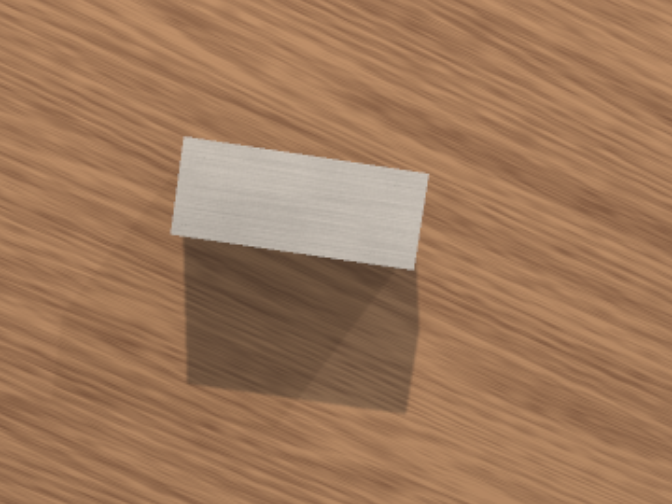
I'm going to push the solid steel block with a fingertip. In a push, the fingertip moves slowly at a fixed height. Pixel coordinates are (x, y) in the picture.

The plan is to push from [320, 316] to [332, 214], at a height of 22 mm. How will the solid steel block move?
It slides, and turns counterclockwise by about 20° (seen from above).
